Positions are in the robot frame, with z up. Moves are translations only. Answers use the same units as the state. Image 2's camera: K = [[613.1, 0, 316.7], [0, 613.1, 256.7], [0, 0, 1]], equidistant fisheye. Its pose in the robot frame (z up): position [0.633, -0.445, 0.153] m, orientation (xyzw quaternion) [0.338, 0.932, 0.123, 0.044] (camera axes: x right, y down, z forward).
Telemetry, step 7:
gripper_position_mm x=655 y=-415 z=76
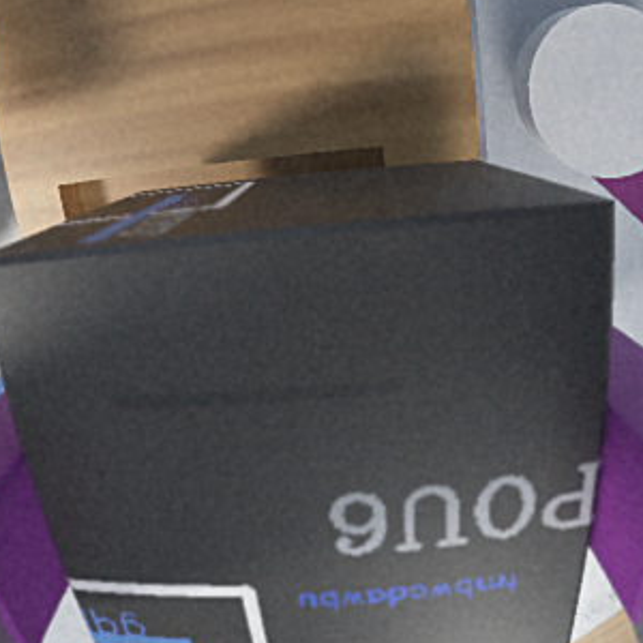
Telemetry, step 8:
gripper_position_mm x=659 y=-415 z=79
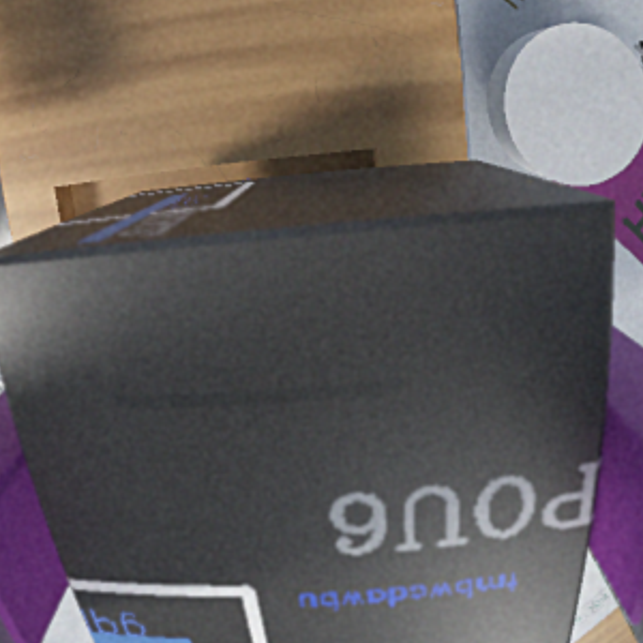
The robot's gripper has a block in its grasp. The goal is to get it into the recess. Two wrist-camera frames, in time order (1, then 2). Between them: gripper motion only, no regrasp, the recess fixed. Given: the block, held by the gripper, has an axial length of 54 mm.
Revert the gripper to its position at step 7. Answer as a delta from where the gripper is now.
x=-4 y=0 z=-3

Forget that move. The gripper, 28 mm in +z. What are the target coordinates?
x=659 y=-415 z=107

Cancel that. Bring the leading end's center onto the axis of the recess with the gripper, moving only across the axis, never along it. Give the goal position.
x=675 y=-424 z=79
